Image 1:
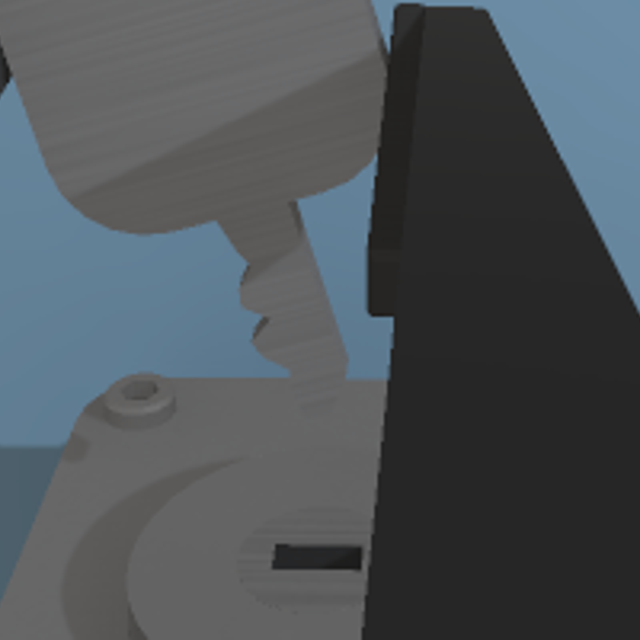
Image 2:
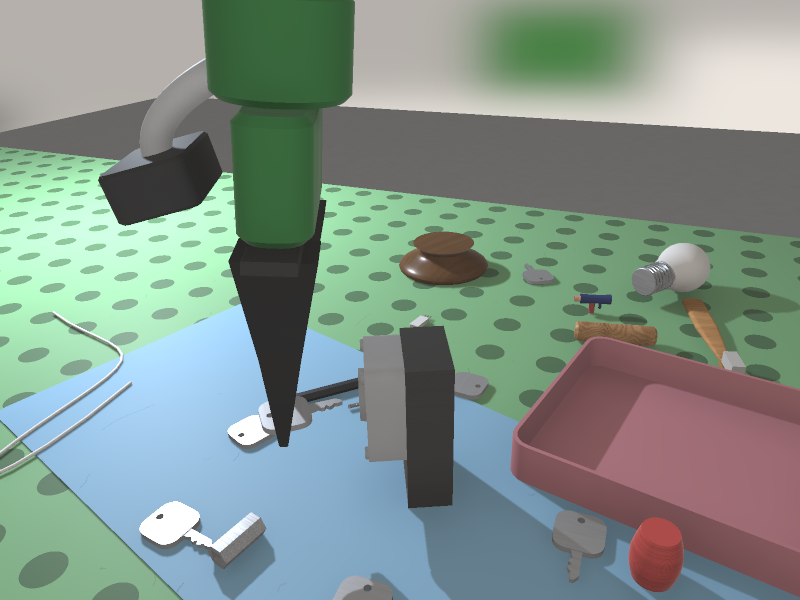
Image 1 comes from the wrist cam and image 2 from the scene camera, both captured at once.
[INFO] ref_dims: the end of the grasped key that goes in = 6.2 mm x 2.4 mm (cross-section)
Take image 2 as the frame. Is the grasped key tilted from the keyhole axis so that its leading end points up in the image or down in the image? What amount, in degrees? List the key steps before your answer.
Leading end at (341, 402)
30 mm back along its center line: (287, 414)
If it were straight, that would be at (286, 405)
The difference has a component of 8.8 px down in the image
At about 1.88 px/mm, that's 8.8 / 1.88 = 4.7 mm
Its tail end leans asin(4.7 / 30) = 9° that way, so its leading end points up in the image
So: Up, 9°
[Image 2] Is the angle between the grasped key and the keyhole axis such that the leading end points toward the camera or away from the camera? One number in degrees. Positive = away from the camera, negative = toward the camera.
13
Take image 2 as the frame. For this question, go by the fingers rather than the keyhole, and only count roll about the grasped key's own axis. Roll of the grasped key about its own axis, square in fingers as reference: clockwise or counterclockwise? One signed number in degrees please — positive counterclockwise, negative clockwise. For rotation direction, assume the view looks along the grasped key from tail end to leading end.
0
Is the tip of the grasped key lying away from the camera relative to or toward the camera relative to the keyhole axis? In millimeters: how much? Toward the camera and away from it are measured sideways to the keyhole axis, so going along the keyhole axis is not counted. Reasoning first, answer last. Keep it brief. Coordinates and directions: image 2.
Image 2: leading end at (341, 402), keyhole at (359, 394)
Image 1: leading end at (320, 409), keyhole at (317, 557)
Let g be the gap along the axis, d the offset away from image 2's camera, and s the offset downward in image 2
s ≈ 3.6 mm
In image 2 it looks 9.7 mm out along the axis: 1.0 g - 0.02 d = 9.7
In image 1 it looks 0.4 mm across the axis (right is positive): 0.87 d - 0.49 s = 0.4
Solving: g = 9.7 mm, d = 2.5 mm
So: Away, 2.5 mm
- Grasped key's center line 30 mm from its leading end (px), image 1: (200, 57)
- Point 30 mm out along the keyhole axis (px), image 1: (311, 192)
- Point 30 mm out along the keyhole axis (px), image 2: (304, 397)
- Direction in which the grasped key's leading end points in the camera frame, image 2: [0.94, -0.17, 0.29]
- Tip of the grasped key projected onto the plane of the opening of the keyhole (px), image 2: (359, 401)
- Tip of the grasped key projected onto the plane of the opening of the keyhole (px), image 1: (322, 521)
